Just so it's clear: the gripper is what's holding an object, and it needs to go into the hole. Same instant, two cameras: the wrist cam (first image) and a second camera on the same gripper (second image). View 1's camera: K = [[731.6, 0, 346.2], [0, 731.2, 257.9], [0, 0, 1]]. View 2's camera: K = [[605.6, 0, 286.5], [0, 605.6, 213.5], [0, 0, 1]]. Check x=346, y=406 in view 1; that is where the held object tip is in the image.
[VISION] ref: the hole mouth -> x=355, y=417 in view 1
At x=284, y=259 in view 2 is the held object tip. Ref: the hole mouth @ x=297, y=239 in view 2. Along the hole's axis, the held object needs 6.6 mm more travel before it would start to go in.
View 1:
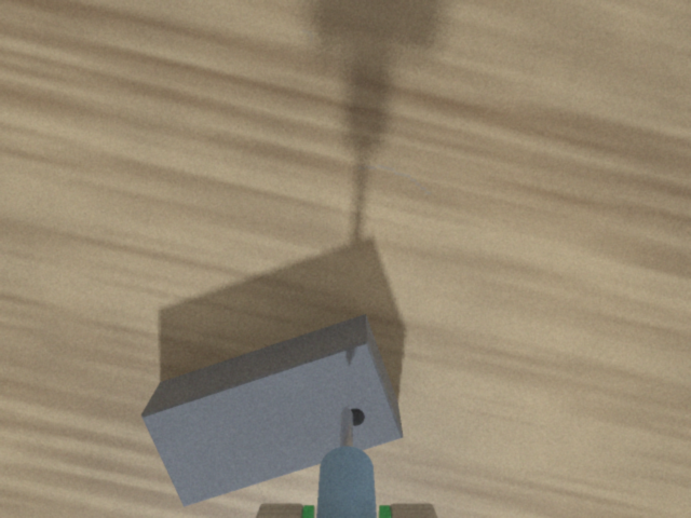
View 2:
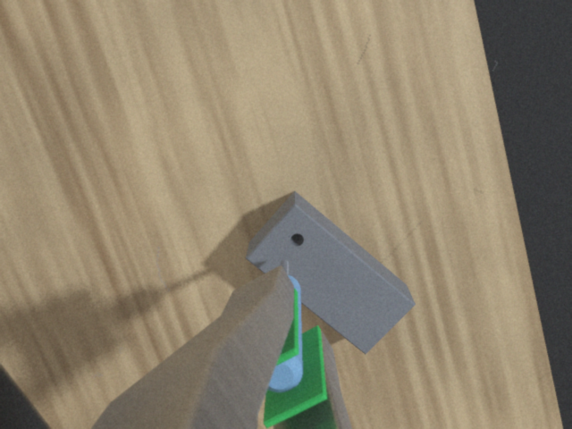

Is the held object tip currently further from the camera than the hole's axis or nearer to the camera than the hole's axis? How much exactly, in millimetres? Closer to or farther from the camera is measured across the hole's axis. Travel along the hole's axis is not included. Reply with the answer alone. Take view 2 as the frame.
further, 5 mm
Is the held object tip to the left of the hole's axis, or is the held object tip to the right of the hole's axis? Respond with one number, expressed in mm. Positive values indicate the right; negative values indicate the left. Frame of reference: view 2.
-4
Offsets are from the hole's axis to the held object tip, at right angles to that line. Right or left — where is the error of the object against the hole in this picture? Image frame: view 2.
Left
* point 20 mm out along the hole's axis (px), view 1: x=356, y=461
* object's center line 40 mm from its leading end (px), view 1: x=346, y=509
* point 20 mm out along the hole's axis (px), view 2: x=297, y=259
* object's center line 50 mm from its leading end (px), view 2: x=281, y=325
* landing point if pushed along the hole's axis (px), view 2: x=284, y=252
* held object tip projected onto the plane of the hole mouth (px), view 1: x=346, y=393
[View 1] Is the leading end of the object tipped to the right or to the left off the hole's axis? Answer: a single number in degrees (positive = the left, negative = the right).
0
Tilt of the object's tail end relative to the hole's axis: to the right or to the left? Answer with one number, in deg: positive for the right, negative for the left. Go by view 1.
0
